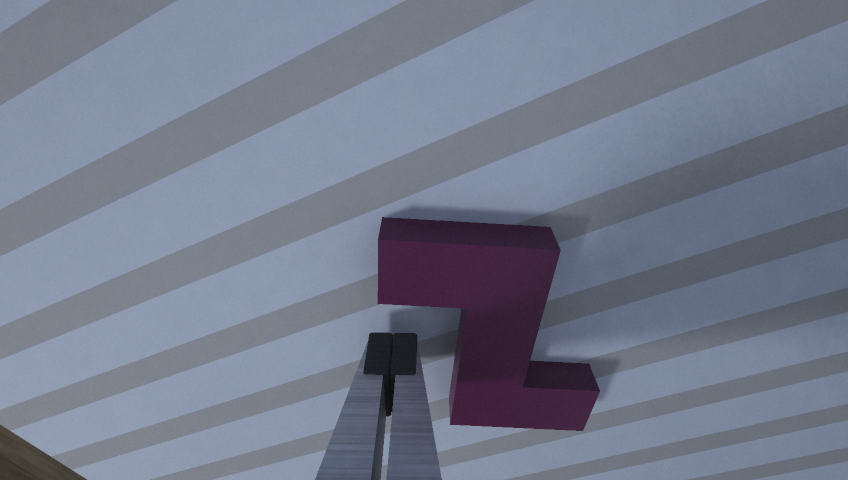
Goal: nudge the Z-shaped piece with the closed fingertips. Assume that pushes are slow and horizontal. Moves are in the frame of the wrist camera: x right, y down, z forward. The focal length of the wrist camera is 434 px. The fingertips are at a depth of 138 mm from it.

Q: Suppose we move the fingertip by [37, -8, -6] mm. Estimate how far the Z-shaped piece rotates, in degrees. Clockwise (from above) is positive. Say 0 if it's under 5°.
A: 0
